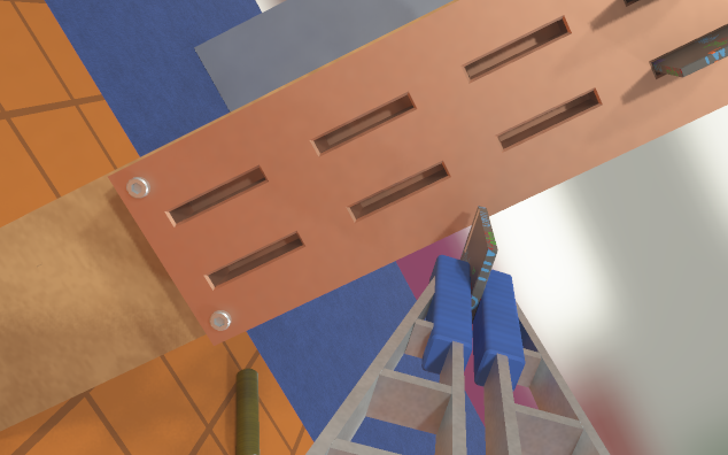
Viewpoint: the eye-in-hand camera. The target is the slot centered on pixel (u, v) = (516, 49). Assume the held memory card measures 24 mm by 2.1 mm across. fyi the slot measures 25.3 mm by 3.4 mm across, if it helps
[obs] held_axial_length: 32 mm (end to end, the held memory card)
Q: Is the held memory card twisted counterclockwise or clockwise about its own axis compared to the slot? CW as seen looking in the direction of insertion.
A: counterclockwise
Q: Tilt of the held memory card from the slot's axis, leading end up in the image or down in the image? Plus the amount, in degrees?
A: up, 1°
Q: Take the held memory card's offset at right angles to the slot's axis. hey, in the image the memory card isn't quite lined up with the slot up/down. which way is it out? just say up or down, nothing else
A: down
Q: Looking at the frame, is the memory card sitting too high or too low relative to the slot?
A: Too low
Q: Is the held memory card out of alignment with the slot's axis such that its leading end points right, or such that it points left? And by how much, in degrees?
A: left, 2°
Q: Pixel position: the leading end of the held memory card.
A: (466, 252)
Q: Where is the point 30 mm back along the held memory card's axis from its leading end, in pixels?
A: (473, 301)
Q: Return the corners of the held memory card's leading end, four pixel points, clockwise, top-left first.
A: (478, 205), (486, 207), (455, 299), (447, 296)
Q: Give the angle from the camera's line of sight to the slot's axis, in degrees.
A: 4°
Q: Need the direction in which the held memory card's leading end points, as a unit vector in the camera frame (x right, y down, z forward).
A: [-0.06, -0.26, 0.96]
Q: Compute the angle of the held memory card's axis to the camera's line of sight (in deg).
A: 19°
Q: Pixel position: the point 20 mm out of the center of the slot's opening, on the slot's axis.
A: (523, 52)
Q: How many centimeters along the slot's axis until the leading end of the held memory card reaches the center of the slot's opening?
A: Can't tell exactly from nearly end-on: roughly 0.50 to 2.30 cm. A look from the side would help.
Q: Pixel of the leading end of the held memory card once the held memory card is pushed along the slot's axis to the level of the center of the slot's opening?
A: (466, 243)
